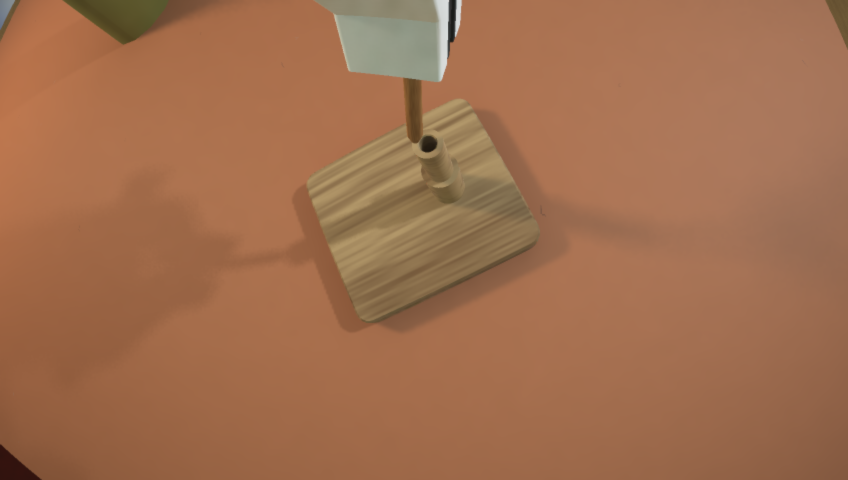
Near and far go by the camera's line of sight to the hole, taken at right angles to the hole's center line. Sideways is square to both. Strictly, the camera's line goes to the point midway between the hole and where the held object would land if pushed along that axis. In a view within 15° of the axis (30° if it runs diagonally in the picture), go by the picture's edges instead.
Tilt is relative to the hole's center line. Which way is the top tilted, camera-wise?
Away from the camera.
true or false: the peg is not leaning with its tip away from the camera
true
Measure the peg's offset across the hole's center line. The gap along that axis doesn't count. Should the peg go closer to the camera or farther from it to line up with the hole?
Closer
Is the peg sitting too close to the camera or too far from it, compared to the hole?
Too far
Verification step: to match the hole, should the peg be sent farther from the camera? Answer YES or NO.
NO
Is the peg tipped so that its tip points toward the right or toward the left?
Its tip points toward the left.
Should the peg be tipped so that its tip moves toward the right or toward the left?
Its tip should move toward the right.
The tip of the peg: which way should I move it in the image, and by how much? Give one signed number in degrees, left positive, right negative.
-16°
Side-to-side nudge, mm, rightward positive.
3.0 mm
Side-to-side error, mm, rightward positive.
-3.0 mm
